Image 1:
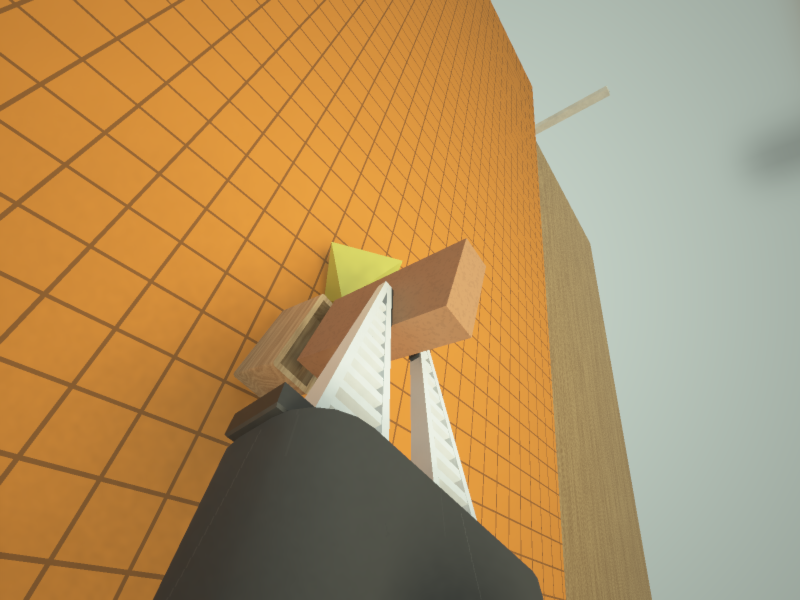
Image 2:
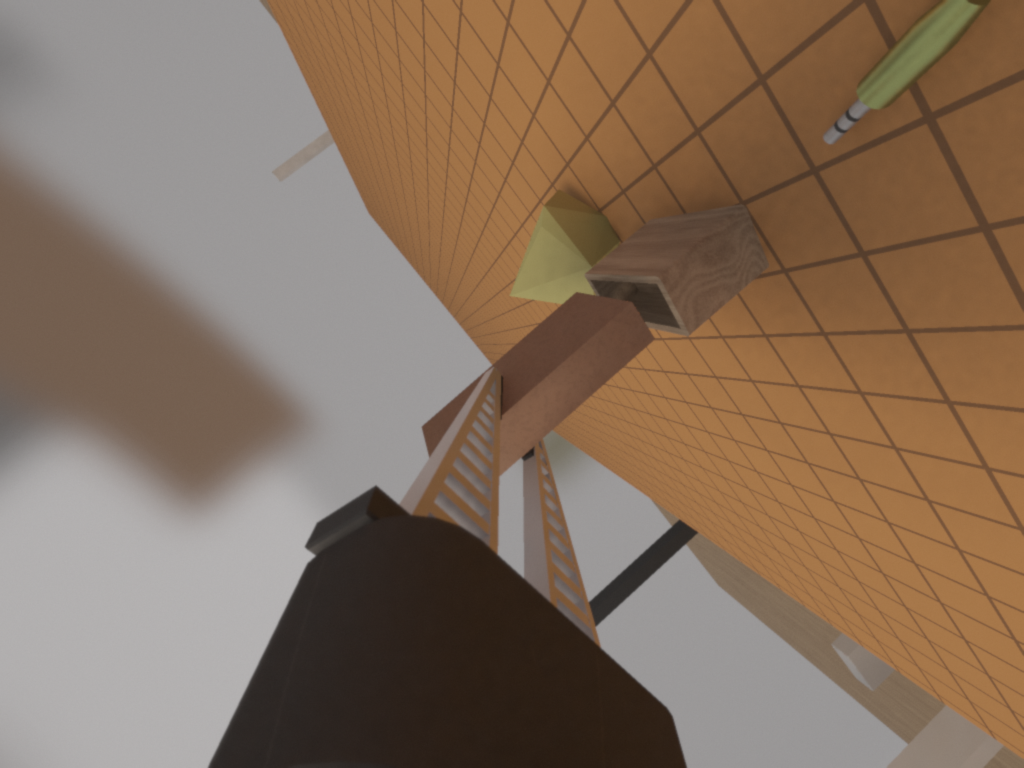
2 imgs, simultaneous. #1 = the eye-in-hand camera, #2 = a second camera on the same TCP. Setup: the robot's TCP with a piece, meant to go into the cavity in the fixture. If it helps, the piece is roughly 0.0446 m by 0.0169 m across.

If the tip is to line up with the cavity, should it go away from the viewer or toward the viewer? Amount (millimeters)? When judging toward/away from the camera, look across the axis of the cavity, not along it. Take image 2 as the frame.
toward, 0.1 mm

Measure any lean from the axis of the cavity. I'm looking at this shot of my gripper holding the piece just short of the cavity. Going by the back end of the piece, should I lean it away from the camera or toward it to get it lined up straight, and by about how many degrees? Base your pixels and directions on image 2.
Toward the camera, 2.8°
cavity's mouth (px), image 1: (315, 340)
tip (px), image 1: (327, 338)
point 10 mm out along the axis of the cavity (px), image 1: (327, 337)
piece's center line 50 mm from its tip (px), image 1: (397, 311)
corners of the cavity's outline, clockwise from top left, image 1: (323, 300), (344, 322), (306, 386), (280, 362)
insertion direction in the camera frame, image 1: [-0.76, 0.26, 0.59]
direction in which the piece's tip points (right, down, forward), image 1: [-0.75, 0.31, 0.58]
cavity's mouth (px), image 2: (630, 301)
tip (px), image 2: (612, 312)
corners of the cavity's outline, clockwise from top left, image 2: (590, 279), (657, 283), (681, 328), (611, 315)
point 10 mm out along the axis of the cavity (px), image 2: (611, 317)
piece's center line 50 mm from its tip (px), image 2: (516, 396)
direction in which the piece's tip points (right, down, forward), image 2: [0.75, -0.66, 0.04]
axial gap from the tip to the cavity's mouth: 8.7 mm
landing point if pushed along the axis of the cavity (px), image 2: (628, 299)
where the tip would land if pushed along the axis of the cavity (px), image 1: (317, 341)

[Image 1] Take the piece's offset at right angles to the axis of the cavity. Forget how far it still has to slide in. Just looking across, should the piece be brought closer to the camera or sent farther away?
closer

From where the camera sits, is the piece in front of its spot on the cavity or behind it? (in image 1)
behind
